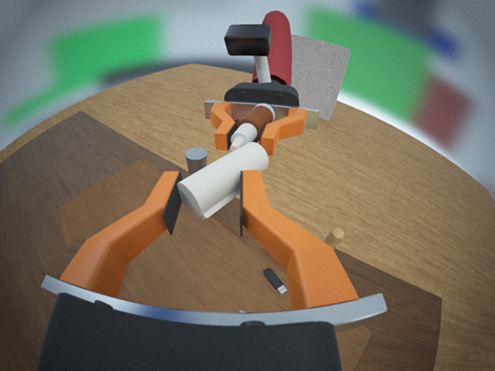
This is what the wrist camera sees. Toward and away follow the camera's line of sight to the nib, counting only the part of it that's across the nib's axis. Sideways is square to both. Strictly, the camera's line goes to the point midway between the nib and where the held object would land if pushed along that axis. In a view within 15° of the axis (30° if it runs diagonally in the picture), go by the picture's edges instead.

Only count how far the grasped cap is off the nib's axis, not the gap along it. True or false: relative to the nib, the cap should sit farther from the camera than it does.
True

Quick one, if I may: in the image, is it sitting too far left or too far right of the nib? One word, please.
right

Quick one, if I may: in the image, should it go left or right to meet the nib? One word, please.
left

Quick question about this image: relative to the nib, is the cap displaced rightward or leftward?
It's displaced rightward.

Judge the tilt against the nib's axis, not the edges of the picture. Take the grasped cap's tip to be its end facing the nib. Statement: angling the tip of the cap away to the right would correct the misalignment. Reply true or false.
false

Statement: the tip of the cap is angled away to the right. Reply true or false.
true

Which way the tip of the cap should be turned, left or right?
It should be turned to the left.

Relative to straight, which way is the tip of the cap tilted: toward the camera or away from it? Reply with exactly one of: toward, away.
toward
